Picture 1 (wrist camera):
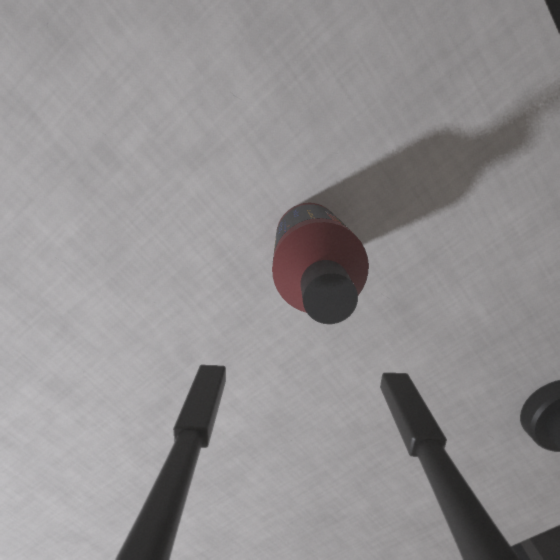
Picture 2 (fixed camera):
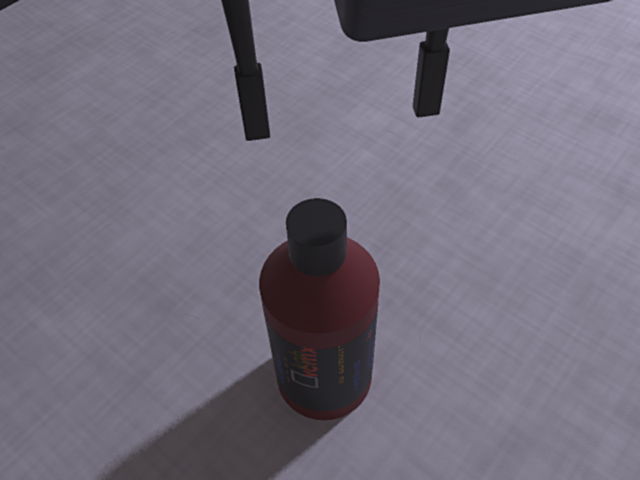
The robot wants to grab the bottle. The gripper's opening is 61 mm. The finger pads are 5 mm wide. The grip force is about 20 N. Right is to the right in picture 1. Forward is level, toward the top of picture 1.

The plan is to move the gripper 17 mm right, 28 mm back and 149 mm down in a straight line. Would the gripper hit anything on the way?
No
